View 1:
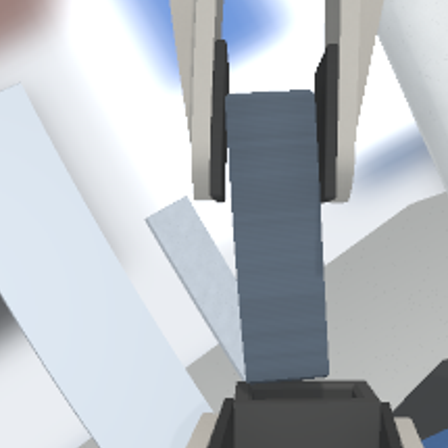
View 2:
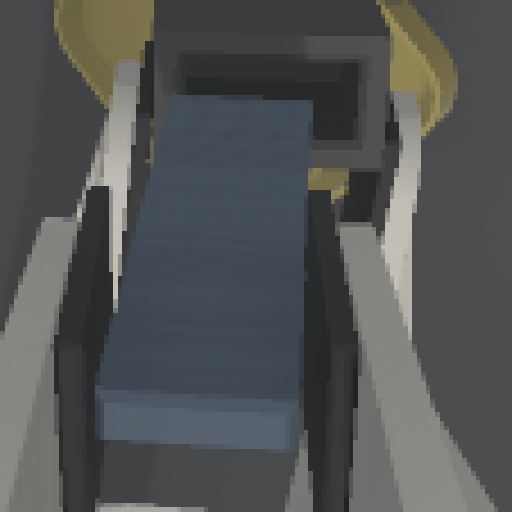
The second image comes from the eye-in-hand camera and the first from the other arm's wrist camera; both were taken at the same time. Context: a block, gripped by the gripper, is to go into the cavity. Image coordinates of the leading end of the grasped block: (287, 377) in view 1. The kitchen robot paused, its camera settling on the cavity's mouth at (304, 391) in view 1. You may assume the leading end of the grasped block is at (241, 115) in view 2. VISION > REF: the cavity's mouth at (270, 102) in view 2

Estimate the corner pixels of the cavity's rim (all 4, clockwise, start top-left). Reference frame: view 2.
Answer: (183, 59), (361, 64), (355, 143), (181, 138)

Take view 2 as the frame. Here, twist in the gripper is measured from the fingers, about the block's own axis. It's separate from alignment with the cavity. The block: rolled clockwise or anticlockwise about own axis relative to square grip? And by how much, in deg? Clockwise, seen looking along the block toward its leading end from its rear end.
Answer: 0 degrees

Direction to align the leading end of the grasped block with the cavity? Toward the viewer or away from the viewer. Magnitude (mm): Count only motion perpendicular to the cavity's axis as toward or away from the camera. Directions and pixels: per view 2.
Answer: 0.3 mm toward

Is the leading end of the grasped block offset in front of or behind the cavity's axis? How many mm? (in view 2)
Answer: 0.3 mm behind

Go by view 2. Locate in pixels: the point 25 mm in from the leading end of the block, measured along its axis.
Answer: (227, 208)

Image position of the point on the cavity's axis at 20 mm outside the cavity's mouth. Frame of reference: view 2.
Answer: (276, 158)

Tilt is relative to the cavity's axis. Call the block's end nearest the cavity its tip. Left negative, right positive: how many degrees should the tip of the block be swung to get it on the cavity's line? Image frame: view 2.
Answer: -5°

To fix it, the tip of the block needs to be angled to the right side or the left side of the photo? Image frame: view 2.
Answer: It needs to be angled to the left side.

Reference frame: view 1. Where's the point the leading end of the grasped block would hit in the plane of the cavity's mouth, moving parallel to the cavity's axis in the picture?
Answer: (287, 392)

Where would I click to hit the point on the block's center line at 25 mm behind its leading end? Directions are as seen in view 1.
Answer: (279, 273)

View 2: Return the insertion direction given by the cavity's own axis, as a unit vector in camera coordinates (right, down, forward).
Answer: [-0.05, -0.23, 0.97]

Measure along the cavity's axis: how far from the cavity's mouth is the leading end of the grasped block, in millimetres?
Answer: 3.5 mm

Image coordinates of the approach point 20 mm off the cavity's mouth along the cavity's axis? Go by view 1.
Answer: (305, 308)

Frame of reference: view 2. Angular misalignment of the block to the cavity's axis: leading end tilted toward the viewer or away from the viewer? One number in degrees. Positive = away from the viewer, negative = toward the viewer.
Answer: -5

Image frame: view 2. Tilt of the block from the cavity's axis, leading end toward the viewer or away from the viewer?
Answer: Toward

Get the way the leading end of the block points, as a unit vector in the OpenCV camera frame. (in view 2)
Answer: [0.03, -0.32, 0.95]

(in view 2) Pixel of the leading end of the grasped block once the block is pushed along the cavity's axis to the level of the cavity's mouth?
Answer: (241, 106)

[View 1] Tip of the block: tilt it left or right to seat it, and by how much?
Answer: Left by 4°
